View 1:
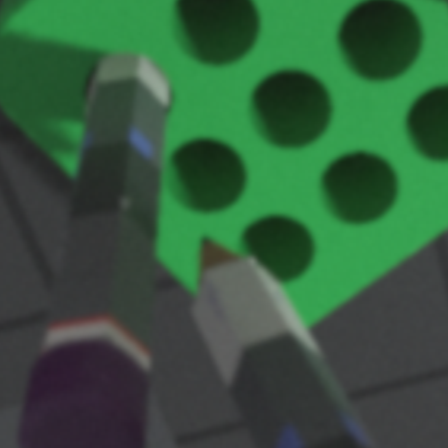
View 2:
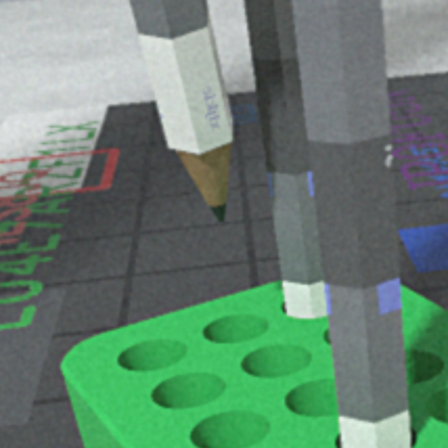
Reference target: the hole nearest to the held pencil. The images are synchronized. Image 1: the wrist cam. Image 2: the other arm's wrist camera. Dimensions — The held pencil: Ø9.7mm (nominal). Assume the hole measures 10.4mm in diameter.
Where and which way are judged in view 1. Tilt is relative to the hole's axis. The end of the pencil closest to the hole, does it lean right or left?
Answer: It leans left.

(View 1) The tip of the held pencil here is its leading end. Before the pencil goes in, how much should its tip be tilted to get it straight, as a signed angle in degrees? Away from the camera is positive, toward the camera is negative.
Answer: -2°

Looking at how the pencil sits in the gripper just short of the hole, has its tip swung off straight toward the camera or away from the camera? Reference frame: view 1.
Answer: Its tip has swung 2° away from the camera.

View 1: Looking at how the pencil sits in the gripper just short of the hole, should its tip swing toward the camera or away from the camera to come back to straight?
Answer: Its tip should swing 2° toward the camera.

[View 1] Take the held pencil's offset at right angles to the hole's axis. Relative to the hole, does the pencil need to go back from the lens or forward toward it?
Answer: Back from the lens, 0.6 mm.

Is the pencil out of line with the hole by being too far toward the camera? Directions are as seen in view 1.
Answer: Yes
